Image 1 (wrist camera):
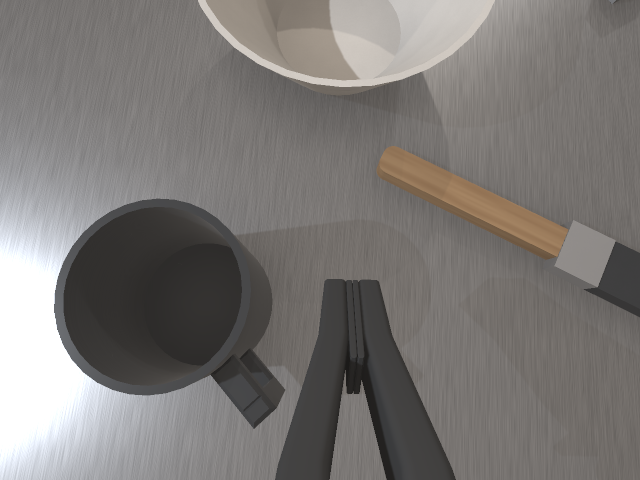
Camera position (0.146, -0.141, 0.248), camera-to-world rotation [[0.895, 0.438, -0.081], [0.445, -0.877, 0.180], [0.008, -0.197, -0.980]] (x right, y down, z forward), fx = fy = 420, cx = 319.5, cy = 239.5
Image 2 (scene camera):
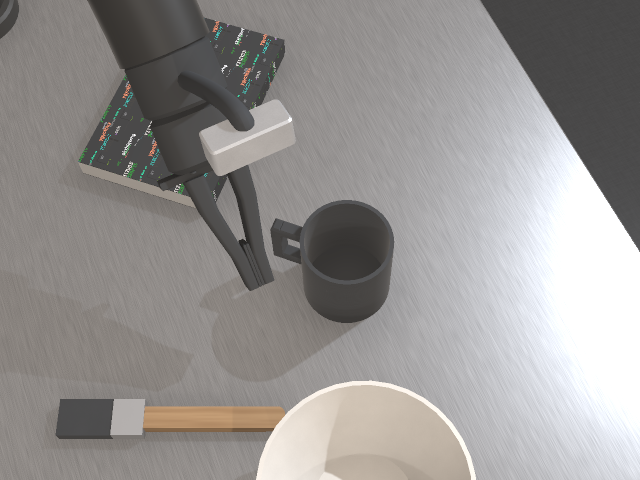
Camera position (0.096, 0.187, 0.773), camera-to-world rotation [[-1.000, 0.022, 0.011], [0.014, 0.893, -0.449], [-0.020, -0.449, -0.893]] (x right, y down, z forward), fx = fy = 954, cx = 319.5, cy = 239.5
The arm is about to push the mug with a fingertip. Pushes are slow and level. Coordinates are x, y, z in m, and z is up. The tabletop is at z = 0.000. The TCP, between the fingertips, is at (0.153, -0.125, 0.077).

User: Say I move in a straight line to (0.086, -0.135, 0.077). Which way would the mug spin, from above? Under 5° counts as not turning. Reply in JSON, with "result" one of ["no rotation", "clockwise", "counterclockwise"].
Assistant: {"result": "counterclockwise"}
